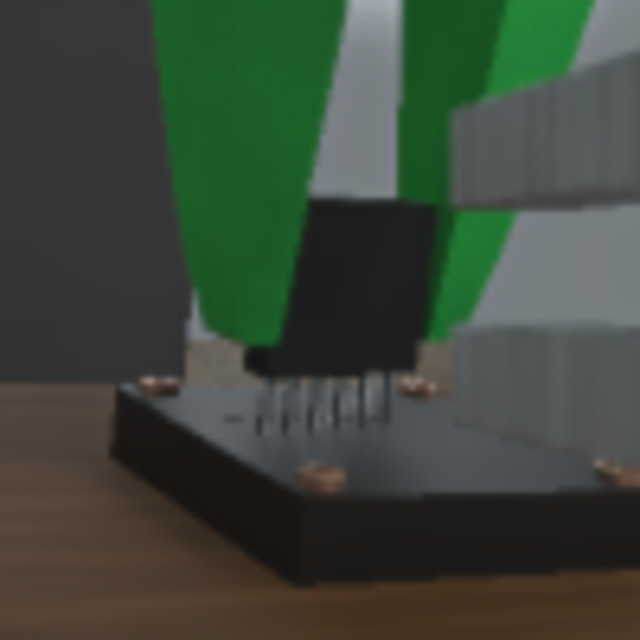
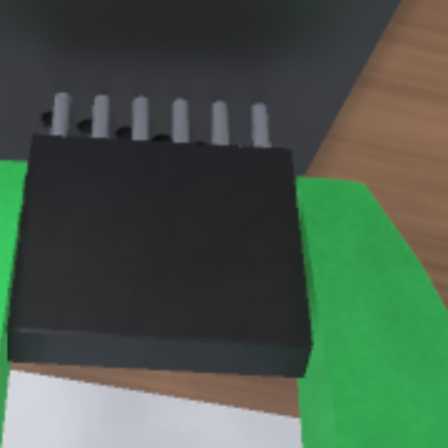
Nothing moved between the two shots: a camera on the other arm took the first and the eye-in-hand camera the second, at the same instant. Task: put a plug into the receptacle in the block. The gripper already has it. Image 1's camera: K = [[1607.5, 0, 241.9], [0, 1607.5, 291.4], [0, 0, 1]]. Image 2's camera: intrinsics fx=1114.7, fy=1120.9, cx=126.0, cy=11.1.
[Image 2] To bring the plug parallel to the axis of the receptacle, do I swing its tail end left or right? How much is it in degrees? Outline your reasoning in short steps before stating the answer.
Leading end at (160, 103)
30 mm back along its center line: (158, 298)
If it were straight, that would be at (158, 301)
The difference has a component of 0.1 px left
At about 9.17 px/mm, that's 0.1 / 9.17 = 0.0 mm
Its tail end leans asin(0.0 / 30) = 0° that way
So: 0 degrees
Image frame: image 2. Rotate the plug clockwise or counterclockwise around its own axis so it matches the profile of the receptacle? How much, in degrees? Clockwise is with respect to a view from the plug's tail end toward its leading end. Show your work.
Across its leading end, its midline runs from (57, 97) to (264, 109)
Matched to the receptacle, that would run from (60, 82) to (259, 124)
So it's rolled about 12° counterclockwise
So: 12 degrees clockwise
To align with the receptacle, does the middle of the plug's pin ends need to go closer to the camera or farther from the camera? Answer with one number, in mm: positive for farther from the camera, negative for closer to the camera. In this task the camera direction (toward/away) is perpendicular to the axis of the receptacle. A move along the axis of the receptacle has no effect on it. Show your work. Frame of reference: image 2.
Image 2: leading end at (160, 103), receptacle at (144, 139)
Image 1: leading end at (323, 430), receptacle at (303, 420)
Let g be the gap along the axis, d the offset away from image 2's camera, and s the offset to the right in image 2
s ≈ 2.1 mm
In image 2 it looks -4.6 mm out along the axis: 0.74 g + 0.68 d - 0.01 s = -4.6
In image 1 it looks -1.2 mm out along the axis: 0.98 g + 0.15 d - 0.15 s = -1.2
Solving: g = 0.2 mm, d = -6.9 mm
So: +6.9
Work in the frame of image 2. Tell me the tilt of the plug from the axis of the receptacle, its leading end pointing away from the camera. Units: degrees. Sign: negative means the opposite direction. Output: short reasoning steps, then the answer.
If it were straight, the plug would be seen about 46° from end-on
It's seen about 44° from end-on
Its tail end leans 46 - 44 = 2° closer to the camera, so its leading end points farther from the camera
So: +2
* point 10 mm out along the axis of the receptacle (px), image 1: (310, 359)
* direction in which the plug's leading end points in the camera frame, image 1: [-0.12, 0.98, 0.15]
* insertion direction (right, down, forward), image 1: [-0.11, 0.99, 0.13]
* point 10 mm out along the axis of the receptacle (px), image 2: (142, 197)
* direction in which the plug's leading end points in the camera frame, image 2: [0.03, -0.64, 0.77]
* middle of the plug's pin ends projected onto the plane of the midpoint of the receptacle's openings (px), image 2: (160, 102)
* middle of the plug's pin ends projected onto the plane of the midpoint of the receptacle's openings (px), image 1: (323, 431)
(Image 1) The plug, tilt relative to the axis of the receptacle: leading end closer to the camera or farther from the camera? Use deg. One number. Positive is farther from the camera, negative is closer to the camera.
+1
